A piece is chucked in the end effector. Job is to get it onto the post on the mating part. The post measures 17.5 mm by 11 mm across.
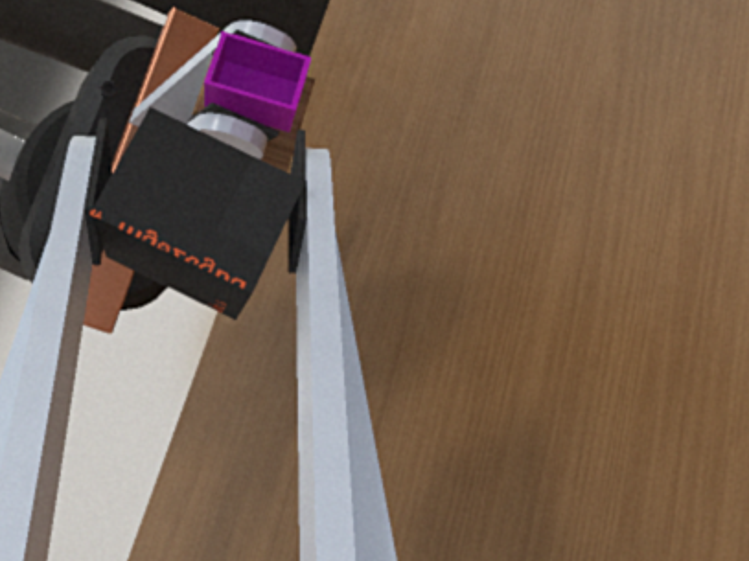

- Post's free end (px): (258, 70)
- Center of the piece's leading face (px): (194, 243)
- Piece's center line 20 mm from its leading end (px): (197, 215)
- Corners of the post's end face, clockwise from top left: (221, 30), (311, 57), (295, 110), (203, 82)
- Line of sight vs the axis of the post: 23°
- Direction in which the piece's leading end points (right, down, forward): [-0.13, 0.32, 0.94]
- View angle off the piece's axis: 11°
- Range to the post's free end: 16.4 cm
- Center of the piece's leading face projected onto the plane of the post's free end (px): (195, 256)
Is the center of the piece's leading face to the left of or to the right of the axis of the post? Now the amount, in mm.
9 mm left
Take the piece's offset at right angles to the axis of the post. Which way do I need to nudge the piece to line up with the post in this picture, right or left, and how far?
Right, 9 mm
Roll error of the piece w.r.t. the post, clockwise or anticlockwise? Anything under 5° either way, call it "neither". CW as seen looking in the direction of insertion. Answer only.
Clockwise
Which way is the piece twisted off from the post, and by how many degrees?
Clockwise, 9°
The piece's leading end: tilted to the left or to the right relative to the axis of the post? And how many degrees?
2° left
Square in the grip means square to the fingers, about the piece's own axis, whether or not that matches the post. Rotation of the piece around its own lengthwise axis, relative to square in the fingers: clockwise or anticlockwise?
Clockwise
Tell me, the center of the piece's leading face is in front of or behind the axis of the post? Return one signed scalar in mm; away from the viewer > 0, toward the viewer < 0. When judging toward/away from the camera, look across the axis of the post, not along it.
-35
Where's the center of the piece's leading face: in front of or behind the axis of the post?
In front
